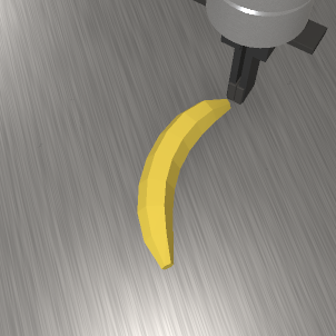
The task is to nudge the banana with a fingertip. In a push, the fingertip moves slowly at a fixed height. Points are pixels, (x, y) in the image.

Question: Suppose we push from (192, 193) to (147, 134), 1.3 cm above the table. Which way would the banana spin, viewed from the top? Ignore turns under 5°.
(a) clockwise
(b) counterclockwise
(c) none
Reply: a
